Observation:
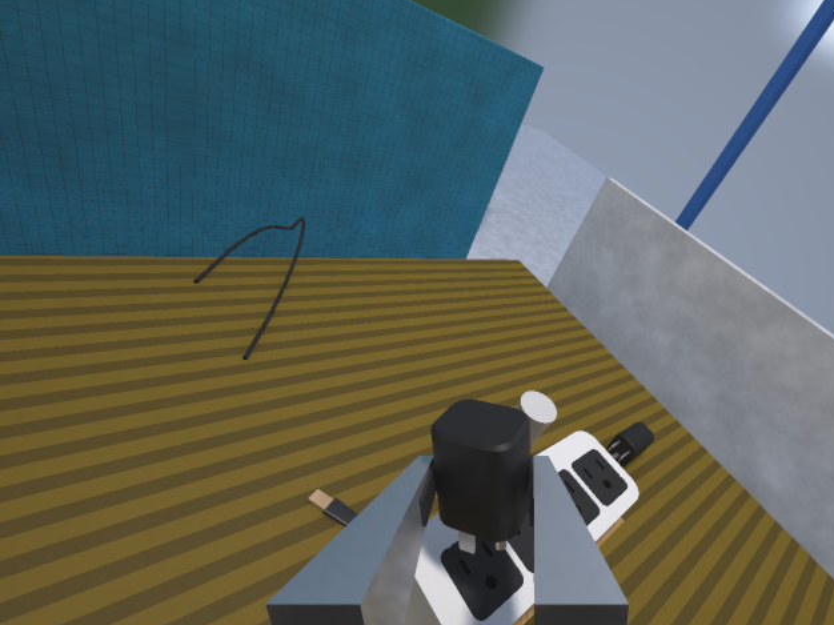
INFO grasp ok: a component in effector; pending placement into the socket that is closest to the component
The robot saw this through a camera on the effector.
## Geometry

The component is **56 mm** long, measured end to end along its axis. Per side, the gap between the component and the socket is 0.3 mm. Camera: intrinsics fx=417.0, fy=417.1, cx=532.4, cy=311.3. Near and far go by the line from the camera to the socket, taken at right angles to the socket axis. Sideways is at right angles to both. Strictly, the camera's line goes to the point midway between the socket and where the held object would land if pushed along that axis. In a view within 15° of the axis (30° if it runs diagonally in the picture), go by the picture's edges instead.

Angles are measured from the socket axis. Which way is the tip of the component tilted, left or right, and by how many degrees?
Right, 28 degrees

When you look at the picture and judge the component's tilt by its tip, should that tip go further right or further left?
The tip should go further left.

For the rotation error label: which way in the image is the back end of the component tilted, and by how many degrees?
Left, 28°

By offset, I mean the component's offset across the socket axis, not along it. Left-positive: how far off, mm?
5 mm

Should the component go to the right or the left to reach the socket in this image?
The right

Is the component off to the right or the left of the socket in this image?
The left

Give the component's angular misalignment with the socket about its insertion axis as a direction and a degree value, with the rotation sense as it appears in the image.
anticlockwise 22 deg
